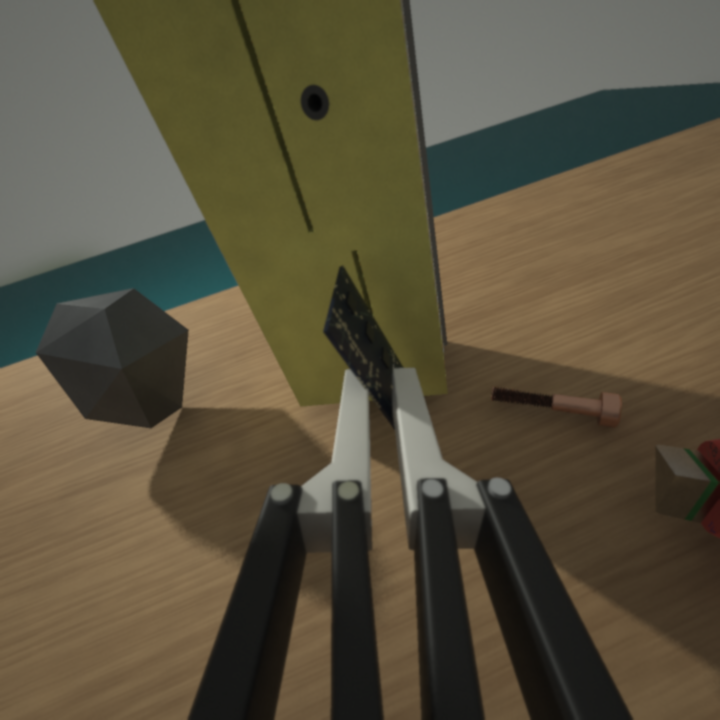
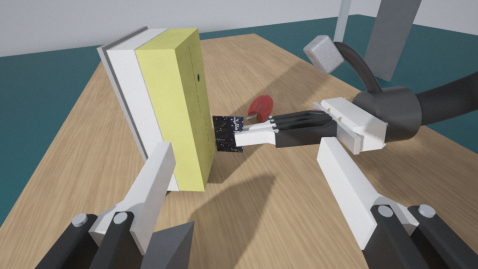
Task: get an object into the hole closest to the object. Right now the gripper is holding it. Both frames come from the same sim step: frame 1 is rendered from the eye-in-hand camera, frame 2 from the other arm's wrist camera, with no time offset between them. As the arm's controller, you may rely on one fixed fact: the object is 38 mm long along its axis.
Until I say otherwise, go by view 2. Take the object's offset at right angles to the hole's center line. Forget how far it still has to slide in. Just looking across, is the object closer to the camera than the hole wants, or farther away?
farther away
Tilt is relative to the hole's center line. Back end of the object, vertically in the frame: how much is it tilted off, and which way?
2°, down
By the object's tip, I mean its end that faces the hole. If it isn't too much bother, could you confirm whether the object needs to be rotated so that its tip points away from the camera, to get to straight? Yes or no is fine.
Yes
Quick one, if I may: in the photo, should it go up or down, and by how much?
Down, 4 mm
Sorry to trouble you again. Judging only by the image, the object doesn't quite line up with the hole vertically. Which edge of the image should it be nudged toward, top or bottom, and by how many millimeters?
Bottom, 4 mm
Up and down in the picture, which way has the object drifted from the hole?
Up
